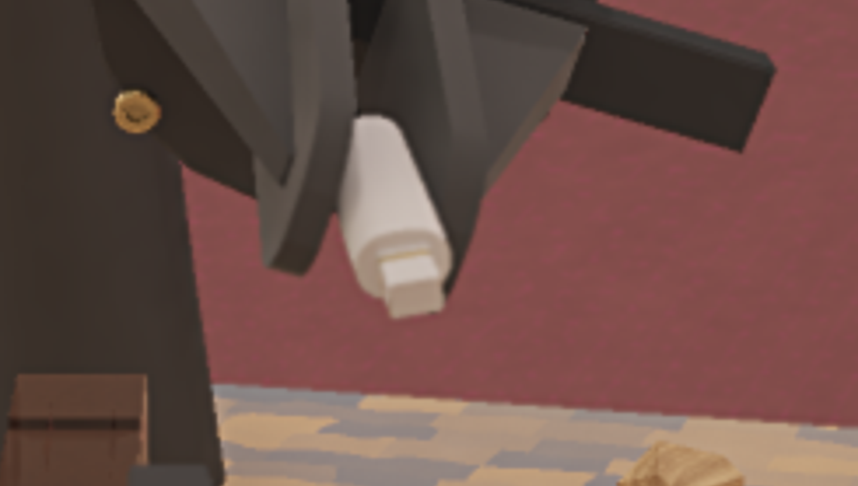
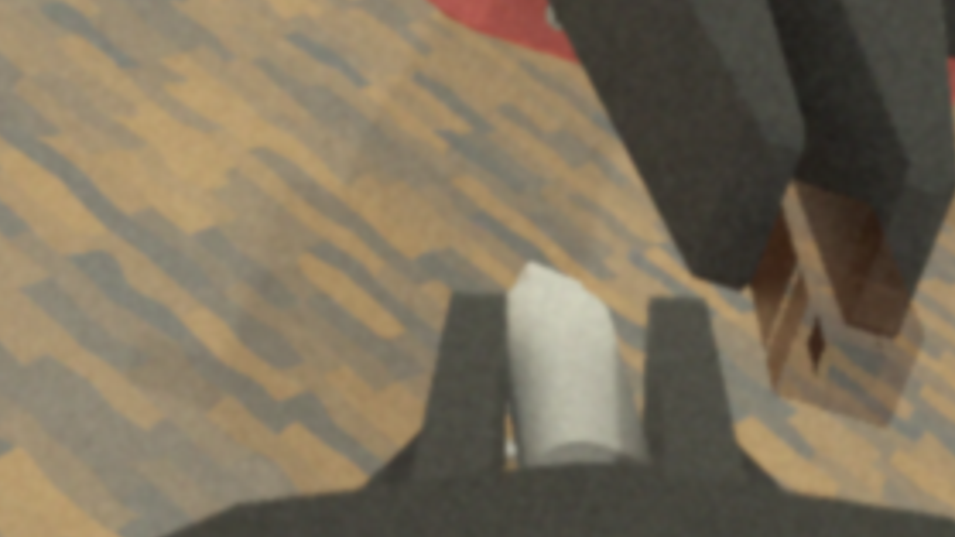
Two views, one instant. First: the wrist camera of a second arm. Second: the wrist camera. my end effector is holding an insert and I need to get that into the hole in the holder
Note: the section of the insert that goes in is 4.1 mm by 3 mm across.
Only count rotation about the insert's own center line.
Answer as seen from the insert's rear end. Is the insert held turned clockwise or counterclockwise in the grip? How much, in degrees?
25° clockwise
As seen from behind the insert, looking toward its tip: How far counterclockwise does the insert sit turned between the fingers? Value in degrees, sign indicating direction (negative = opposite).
-25
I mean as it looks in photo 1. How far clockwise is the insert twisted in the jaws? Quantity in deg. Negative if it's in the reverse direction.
-25
